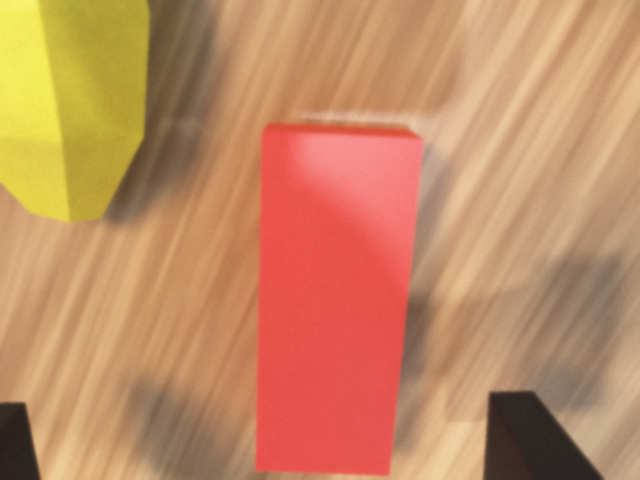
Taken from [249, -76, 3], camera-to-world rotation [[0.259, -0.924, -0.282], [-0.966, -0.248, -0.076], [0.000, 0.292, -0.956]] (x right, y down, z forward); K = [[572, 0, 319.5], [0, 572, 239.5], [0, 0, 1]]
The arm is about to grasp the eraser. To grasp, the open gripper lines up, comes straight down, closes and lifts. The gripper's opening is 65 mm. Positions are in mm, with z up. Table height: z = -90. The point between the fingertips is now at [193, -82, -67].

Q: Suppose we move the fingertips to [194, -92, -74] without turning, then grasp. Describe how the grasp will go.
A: The fingers miss it, and close on air.
